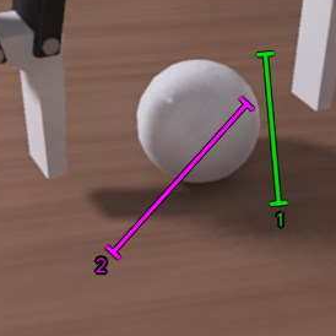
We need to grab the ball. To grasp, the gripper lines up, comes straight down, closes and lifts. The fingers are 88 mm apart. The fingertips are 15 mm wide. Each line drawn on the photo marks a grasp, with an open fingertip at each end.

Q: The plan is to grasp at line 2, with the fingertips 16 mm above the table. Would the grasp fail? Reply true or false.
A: false
